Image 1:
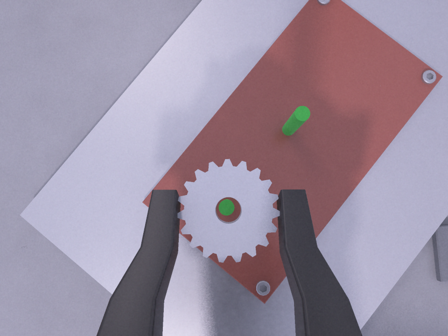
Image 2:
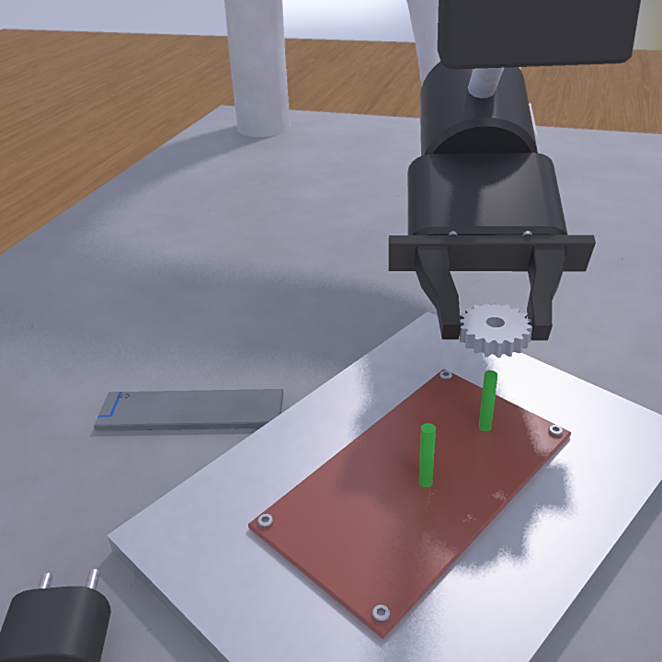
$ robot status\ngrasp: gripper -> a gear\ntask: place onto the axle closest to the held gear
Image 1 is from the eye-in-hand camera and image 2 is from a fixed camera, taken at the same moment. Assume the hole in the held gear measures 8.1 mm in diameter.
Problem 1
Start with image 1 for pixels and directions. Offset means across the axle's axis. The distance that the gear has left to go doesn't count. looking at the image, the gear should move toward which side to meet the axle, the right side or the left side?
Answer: the left side
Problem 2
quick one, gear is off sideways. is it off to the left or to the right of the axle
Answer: to the right
